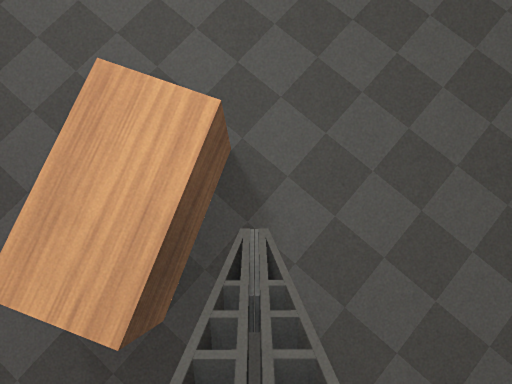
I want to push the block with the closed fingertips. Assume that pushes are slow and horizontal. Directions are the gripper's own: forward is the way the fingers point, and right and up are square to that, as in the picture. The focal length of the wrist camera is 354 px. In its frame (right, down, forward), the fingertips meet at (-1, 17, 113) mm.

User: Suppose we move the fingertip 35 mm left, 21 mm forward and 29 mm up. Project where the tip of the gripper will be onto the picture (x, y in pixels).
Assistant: (150, 137)

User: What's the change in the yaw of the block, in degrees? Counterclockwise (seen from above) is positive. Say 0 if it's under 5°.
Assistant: 27

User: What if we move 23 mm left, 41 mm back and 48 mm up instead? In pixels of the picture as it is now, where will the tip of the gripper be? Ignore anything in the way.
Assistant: (108, 132)

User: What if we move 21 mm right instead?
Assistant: (320, 244)

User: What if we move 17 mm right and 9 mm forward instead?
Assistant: (304, 230)

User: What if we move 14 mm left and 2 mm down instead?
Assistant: (209, 249)

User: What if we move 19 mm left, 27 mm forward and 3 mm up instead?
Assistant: (204, 201)

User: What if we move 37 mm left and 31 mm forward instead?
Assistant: (162, 202)
